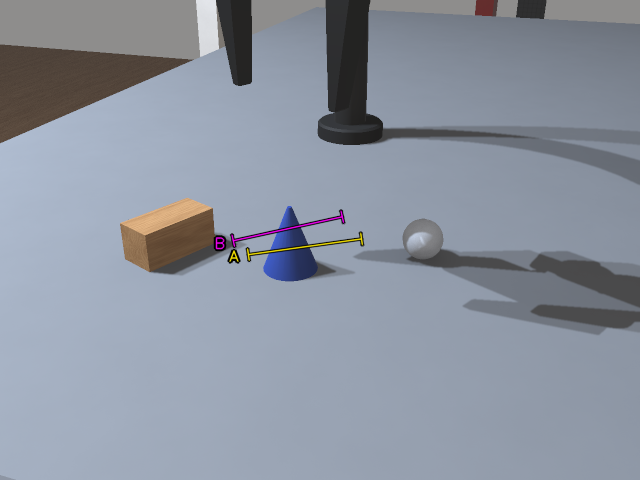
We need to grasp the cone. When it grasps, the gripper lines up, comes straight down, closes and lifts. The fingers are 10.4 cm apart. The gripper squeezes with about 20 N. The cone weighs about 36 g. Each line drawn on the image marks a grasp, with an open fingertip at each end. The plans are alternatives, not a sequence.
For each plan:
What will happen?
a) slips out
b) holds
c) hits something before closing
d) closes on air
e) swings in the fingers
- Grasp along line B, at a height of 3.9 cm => b
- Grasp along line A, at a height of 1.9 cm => b
